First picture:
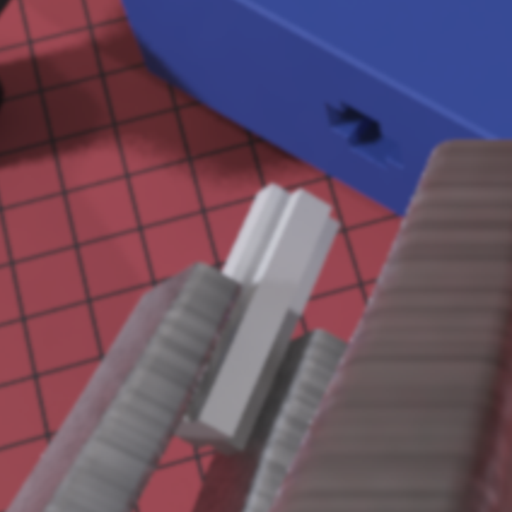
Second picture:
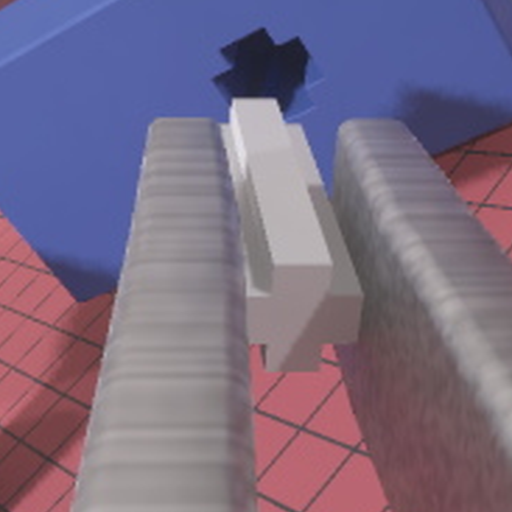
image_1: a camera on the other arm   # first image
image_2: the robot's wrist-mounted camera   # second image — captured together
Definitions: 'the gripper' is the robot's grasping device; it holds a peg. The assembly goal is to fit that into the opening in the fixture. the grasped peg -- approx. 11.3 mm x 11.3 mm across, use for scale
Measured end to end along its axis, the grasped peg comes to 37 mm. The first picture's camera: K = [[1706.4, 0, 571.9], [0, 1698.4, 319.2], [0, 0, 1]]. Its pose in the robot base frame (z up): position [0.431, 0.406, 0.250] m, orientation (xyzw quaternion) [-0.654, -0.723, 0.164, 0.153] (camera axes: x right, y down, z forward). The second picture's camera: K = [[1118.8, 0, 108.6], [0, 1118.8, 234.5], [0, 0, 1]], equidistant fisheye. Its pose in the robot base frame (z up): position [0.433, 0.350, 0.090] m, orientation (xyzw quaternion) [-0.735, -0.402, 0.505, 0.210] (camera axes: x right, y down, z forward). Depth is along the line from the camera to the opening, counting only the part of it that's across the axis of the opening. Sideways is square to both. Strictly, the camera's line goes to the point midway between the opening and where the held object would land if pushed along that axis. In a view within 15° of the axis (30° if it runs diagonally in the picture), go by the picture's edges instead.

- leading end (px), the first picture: (299, 208)
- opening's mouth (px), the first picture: (364, 135)
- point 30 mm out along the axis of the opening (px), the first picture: (239, 288)
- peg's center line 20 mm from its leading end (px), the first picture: (246, 327)
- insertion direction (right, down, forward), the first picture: [0.54, -0.76, 0.37]
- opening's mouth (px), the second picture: (268, 78)
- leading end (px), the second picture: (251, 144)
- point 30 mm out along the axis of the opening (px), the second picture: (240, 217)
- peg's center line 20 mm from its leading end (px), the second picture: (273, 227)
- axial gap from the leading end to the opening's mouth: 15.0 mm
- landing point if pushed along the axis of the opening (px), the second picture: (264, 81)
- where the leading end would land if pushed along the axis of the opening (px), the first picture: (360, 134)
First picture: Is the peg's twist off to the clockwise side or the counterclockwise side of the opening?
clockwise
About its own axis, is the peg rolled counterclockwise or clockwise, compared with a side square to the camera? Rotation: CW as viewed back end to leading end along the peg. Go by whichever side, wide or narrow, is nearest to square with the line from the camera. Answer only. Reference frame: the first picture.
clockwise
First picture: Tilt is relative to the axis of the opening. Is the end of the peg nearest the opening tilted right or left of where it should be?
left
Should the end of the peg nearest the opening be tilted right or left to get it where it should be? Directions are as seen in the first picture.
right
